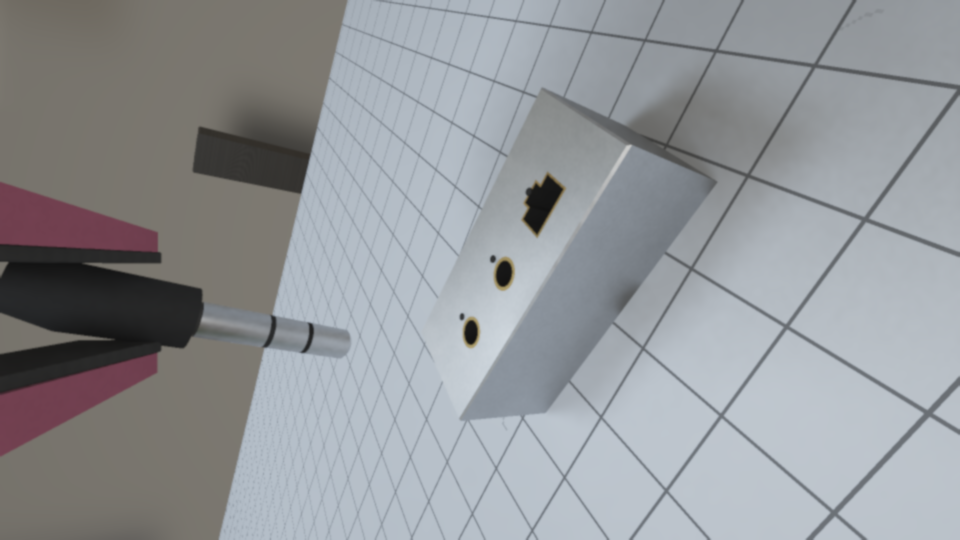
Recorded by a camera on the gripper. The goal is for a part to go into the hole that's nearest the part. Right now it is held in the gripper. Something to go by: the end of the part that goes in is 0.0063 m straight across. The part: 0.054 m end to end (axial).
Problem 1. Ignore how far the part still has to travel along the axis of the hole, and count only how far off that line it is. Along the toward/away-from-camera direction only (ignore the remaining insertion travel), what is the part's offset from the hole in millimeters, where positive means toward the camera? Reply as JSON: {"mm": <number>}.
{"mm": 1}
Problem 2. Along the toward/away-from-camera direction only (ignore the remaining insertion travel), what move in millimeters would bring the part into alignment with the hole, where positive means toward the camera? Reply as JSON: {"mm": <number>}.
{"mm": -1}
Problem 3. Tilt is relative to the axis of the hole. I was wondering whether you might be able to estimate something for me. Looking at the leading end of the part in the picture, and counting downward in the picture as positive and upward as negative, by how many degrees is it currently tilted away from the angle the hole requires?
+8.1°
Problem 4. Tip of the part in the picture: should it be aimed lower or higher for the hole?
higher
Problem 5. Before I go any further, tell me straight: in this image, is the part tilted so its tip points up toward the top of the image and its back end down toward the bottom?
No
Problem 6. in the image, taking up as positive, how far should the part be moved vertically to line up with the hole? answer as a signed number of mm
+4 mm
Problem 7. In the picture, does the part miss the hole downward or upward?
It misses downward in the picture.
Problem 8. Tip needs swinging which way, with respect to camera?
Toward the camera.
